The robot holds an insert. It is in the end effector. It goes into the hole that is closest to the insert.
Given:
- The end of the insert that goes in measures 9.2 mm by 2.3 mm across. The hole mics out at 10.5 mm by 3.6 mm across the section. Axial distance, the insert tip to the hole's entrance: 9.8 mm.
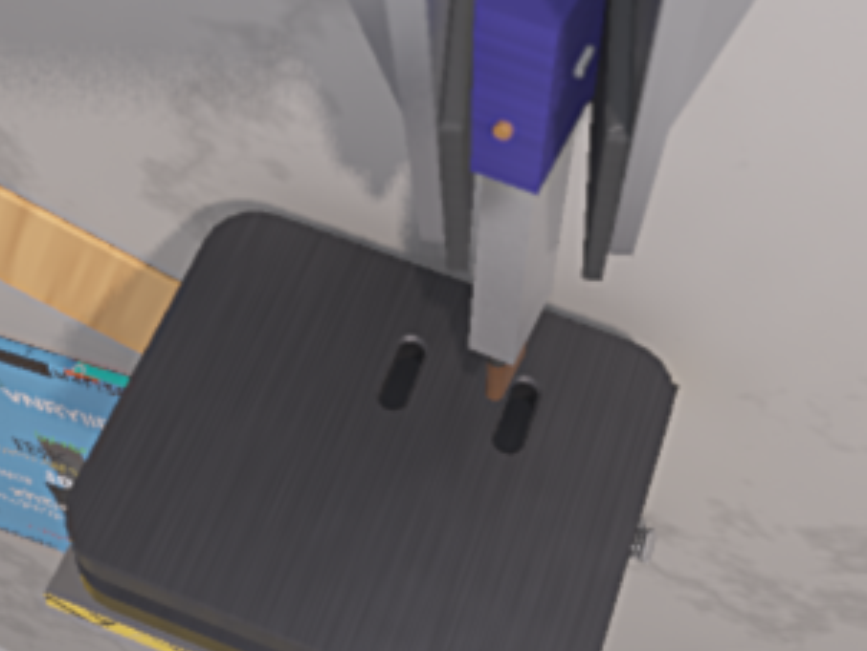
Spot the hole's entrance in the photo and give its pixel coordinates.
(516, 414)

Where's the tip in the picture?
(504, 372)

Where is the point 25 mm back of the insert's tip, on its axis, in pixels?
(519, 249)

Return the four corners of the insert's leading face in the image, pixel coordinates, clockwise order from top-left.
(510, 343), (526, 349), (499, 402), (482, 395)

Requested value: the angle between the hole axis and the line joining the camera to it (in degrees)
26.7 degrees

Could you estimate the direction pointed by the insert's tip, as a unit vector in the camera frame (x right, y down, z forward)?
[0.00, 0.66, 0.76]

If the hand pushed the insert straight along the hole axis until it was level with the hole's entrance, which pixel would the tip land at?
(495, 406)

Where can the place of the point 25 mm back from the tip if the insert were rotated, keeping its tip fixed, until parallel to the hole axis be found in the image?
(533, 269)

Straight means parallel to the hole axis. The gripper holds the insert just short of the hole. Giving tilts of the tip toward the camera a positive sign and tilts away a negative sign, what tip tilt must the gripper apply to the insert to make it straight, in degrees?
-5.0°

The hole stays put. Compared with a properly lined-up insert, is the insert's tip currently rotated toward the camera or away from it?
The tip is rotated 5.0° toward the camera.

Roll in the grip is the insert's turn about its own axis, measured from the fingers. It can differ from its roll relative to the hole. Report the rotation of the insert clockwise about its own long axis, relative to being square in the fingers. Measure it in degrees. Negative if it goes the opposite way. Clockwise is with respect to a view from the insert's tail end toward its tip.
19.7

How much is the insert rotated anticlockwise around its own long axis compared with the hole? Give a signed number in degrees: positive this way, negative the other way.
-5.7

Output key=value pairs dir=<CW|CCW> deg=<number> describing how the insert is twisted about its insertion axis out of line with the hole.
dir=CW deg=5.7

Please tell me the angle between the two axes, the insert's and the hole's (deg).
7.0 degrees
